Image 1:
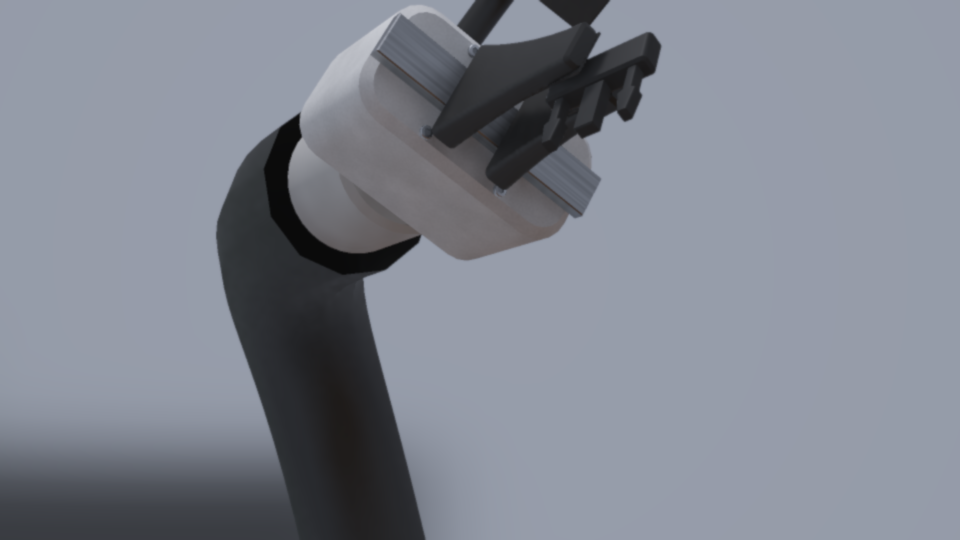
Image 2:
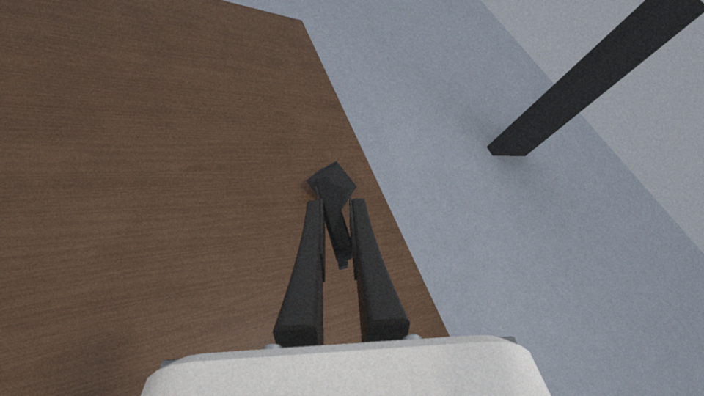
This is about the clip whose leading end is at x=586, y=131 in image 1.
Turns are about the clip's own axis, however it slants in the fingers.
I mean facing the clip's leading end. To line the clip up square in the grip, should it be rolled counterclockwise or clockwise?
Counterclockwise

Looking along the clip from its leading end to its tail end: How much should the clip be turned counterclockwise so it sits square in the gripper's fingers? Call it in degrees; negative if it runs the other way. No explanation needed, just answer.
13.4

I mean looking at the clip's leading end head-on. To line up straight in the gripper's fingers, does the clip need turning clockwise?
No

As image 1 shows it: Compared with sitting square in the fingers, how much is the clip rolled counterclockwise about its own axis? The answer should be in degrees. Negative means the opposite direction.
-13.4
